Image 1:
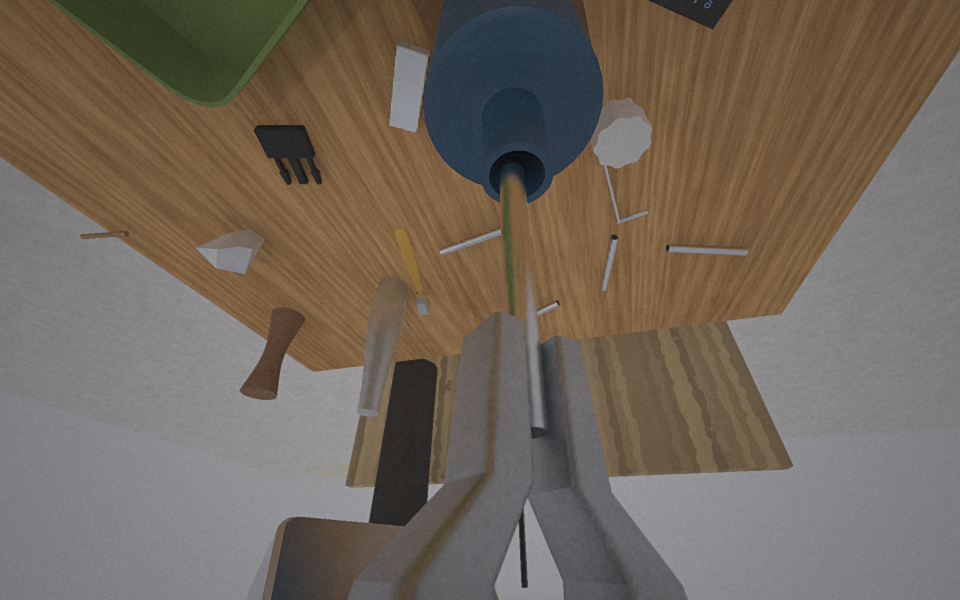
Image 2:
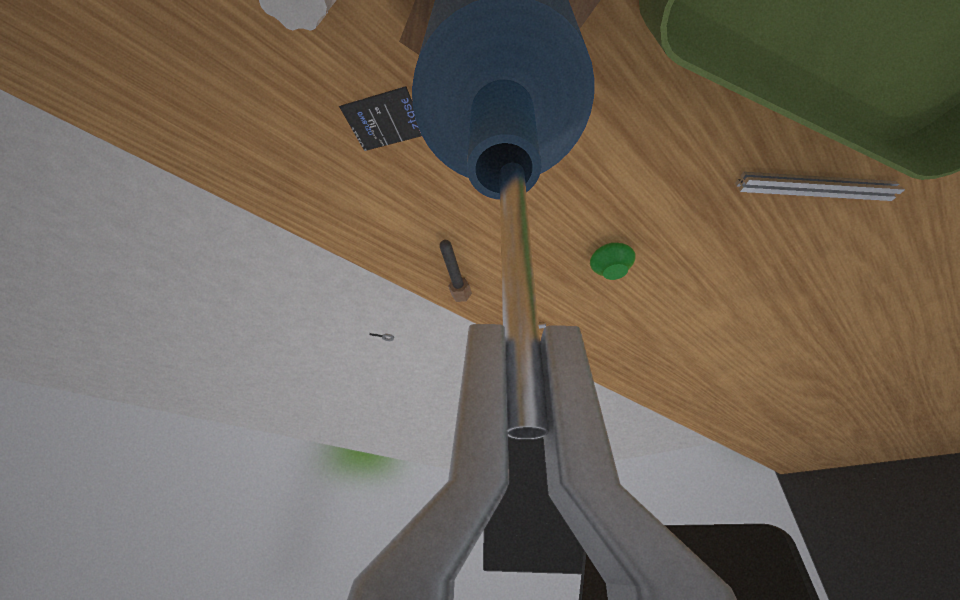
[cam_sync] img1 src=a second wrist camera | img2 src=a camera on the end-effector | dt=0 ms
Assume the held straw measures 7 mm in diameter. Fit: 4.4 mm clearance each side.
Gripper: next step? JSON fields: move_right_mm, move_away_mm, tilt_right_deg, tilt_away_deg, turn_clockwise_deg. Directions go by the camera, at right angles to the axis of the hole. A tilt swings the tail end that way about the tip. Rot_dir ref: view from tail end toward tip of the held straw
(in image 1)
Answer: {"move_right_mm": 1.3, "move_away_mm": 1.8, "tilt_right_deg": 0, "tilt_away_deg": 0, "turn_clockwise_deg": 0}
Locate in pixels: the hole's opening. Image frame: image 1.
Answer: [516, 176]
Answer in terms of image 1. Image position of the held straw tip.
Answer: [511, 173]
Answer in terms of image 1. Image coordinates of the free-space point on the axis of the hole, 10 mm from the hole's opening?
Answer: [518, 198]
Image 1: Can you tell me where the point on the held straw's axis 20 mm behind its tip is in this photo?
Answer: [514, 222]
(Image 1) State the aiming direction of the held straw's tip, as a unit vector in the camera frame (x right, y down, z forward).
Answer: [0.02, -0.80, 0.59]
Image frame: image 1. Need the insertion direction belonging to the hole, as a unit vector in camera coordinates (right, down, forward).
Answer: [0.01, -0.80, 0.60]
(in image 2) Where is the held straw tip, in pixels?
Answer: [511, 173]
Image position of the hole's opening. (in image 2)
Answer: [503, 169]
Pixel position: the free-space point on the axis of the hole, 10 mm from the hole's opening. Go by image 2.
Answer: [504, 192]
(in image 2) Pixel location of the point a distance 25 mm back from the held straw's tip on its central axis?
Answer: [515, 237]
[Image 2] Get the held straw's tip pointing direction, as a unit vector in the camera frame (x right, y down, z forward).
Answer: [0.02, -0.80, 0.59]
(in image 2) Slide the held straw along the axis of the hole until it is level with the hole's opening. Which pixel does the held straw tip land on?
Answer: [511, 171]
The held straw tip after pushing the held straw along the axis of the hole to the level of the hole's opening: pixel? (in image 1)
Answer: [511, 171]
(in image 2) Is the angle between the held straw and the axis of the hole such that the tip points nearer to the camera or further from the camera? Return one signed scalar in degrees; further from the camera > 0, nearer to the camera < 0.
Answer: 0.2
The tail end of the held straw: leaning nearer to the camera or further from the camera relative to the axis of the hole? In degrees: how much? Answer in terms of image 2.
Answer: 0.2 degrees nearer
